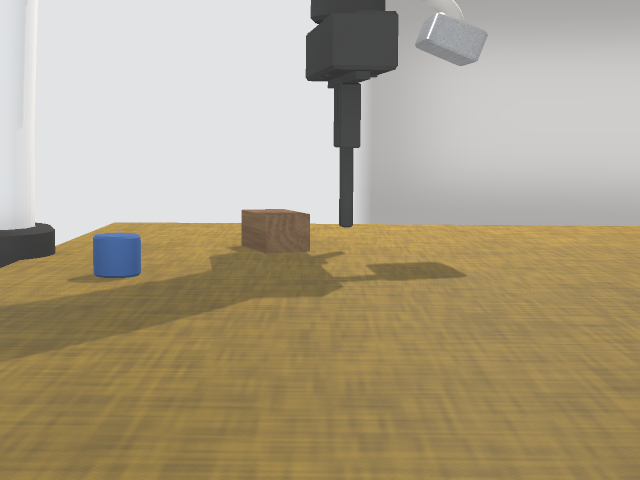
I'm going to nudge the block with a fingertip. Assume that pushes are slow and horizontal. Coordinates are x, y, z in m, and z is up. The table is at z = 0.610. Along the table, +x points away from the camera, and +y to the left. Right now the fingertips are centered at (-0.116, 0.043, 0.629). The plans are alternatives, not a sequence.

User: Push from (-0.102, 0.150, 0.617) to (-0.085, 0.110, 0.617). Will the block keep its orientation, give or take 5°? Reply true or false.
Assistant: false

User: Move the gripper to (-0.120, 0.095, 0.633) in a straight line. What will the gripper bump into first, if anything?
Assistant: The block

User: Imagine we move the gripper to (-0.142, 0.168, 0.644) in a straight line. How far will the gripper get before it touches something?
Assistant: About 0.024 m

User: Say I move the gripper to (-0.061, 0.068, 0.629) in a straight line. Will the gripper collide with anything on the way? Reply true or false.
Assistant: false

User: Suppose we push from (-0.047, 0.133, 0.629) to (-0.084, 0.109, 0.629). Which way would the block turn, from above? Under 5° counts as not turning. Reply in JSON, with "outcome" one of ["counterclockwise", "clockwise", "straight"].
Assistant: {"outcome": "straight"}

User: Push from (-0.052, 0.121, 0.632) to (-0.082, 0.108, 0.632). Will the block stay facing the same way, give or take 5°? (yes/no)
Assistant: yes

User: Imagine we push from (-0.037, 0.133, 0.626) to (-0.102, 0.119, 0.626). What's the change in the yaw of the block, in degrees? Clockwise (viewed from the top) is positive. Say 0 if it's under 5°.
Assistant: -31

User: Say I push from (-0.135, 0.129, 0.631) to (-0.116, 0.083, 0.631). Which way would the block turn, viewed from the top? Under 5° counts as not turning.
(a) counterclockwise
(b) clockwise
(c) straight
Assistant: a

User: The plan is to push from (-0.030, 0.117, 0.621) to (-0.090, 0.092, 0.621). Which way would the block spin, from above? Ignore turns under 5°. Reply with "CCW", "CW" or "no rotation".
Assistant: CW

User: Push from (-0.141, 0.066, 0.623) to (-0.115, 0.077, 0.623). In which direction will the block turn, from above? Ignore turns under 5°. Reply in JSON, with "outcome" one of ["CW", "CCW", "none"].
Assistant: {"outcome": "CCW"}

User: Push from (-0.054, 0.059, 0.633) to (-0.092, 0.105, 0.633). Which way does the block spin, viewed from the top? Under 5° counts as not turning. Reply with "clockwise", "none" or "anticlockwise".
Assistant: anticlockwise

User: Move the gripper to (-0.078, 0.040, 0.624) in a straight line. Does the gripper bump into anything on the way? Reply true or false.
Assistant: false

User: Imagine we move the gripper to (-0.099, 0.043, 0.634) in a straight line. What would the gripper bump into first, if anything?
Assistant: Nothing
